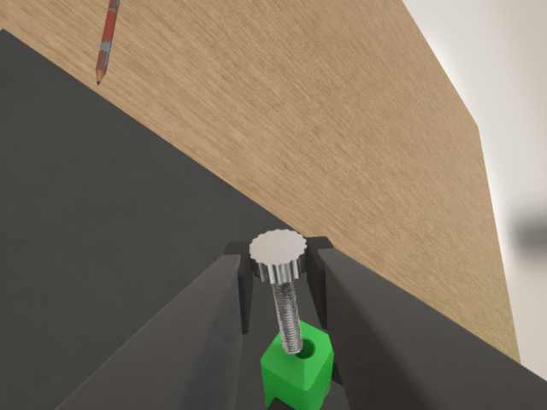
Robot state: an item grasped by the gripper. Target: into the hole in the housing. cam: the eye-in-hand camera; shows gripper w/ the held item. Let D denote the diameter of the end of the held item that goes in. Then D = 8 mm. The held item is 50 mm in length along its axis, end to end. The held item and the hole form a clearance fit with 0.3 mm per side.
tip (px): (292,346)
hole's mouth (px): (303,347)
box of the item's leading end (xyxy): [283, 338, 302, 354]
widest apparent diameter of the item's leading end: 19 px
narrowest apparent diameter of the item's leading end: 16 px
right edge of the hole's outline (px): (314,348)
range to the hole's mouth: 15.1 cm
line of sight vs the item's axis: 38°
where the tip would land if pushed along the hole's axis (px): (292,349)
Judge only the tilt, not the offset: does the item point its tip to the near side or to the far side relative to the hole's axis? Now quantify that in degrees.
6° to the near side
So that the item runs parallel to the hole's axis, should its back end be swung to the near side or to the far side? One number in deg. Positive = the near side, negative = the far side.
6
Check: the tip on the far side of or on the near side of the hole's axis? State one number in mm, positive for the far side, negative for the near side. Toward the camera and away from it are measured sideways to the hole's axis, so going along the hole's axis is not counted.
-1.0
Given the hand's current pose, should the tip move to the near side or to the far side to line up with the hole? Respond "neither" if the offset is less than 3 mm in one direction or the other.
neither
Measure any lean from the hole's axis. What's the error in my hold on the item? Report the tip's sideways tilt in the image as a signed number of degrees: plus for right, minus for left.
5°
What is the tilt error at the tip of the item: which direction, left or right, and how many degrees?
Right, 5°
